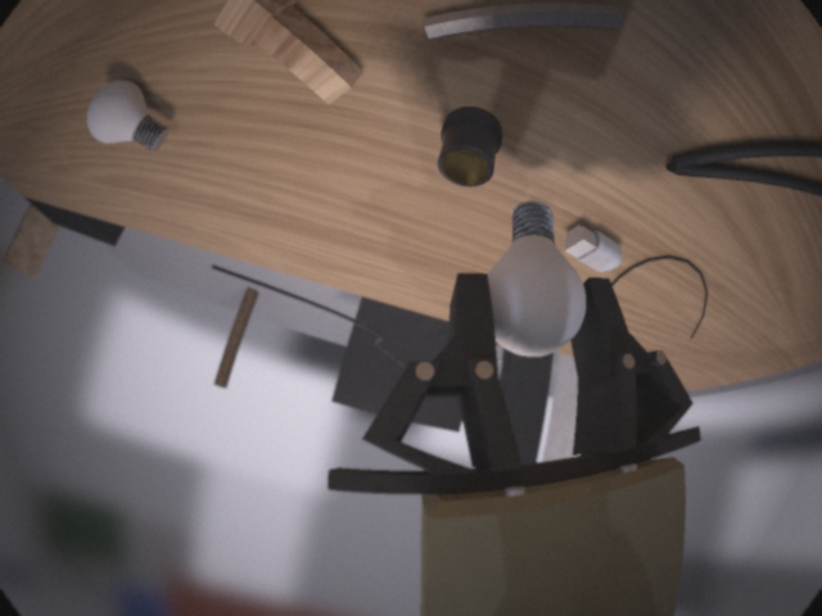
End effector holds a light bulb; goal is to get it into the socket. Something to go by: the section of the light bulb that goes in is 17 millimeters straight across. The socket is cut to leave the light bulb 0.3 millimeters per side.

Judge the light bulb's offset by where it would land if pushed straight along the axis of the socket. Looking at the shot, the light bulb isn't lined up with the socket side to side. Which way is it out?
Right
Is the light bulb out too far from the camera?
Yes
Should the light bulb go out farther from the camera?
No
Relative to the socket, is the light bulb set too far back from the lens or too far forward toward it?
Too far back from the lens, 18.9 mm.
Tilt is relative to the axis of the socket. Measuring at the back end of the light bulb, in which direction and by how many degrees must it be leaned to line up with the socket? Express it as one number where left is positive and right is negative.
+3.1°
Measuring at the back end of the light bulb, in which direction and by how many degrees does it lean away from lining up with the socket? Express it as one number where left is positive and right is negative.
-3.1°
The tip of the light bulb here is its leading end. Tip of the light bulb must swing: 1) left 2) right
2
